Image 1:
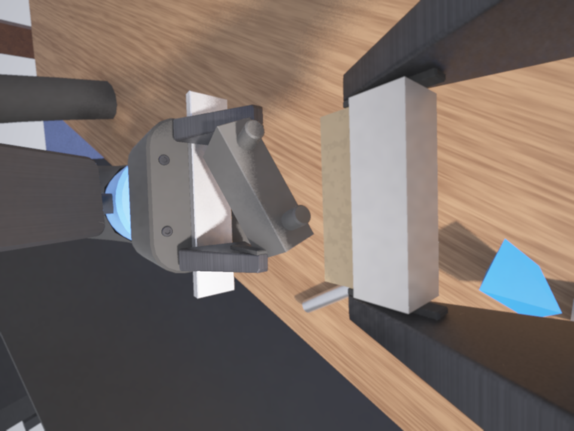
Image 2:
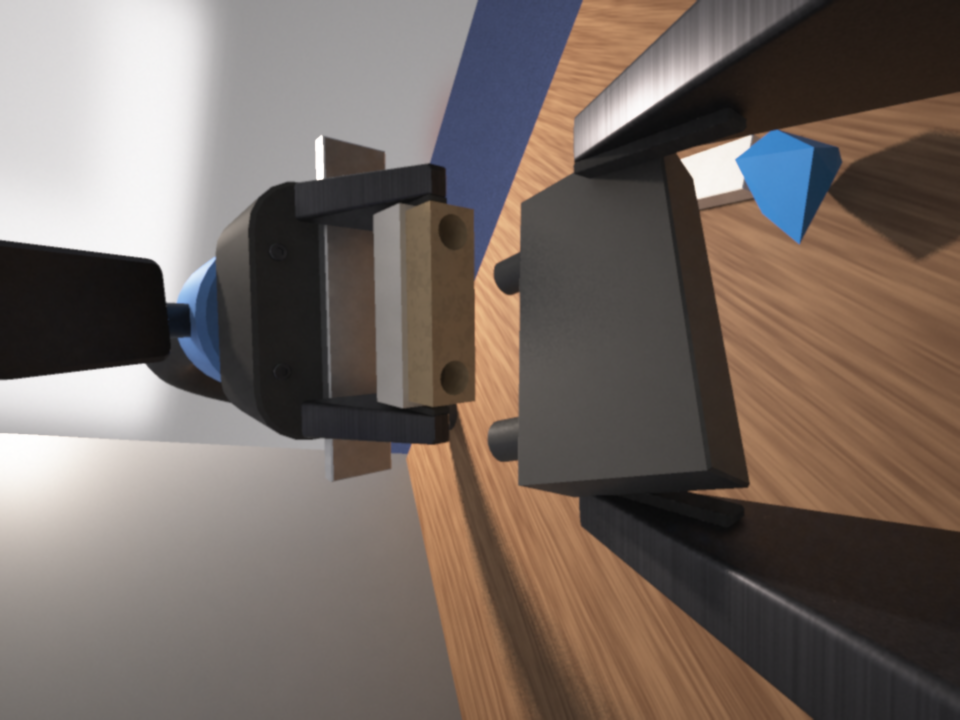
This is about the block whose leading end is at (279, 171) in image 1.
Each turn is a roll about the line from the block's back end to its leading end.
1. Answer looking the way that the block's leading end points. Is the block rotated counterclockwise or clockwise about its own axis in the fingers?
Clockwise

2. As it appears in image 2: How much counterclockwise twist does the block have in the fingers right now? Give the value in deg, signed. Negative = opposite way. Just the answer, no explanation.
-23

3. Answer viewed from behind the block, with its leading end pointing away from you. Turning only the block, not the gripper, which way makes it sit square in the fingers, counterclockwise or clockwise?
Counterclockwise

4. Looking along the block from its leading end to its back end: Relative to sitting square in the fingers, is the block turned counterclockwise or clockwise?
Counterclockwise
